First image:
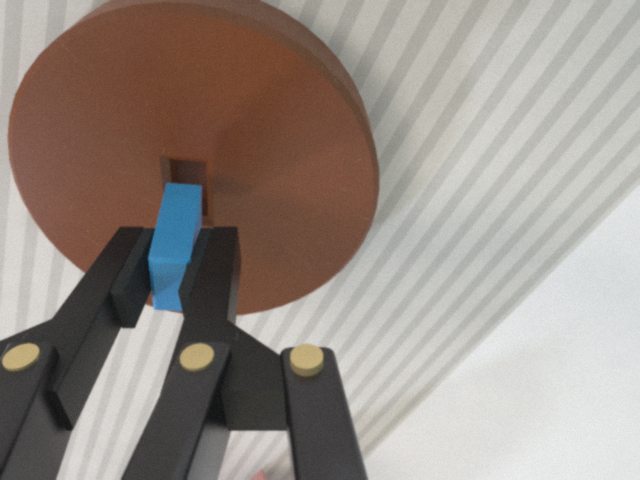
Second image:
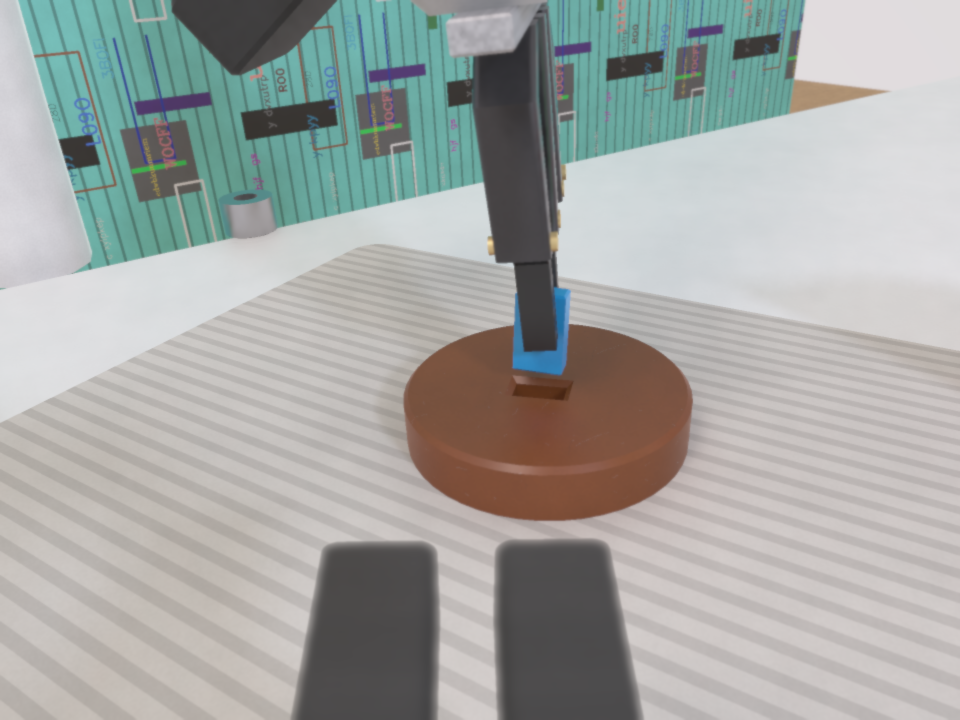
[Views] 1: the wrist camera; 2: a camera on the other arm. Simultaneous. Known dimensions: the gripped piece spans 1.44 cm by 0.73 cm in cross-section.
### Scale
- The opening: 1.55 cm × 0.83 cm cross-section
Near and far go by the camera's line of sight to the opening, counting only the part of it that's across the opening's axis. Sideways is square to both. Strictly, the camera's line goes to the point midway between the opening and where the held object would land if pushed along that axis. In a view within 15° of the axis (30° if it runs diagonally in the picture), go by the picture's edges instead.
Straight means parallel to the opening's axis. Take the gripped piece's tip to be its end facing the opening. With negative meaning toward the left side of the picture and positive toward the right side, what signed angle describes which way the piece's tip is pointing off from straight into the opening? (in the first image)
-4°
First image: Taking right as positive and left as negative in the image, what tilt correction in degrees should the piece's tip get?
4°
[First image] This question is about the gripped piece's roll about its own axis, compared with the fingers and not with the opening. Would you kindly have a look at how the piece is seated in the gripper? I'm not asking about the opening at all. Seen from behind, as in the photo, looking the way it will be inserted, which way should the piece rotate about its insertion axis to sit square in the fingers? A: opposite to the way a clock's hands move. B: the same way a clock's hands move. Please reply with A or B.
A
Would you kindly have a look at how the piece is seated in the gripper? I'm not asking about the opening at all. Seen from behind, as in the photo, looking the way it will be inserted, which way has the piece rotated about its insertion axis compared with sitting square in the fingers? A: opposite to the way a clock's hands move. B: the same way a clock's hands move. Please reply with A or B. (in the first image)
B
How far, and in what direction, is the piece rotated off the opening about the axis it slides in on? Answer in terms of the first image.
2 degrees clockwise
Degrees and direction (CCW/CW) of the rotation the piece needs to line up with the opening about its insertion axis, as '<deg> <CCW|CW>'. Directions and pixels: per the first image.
2 CCW
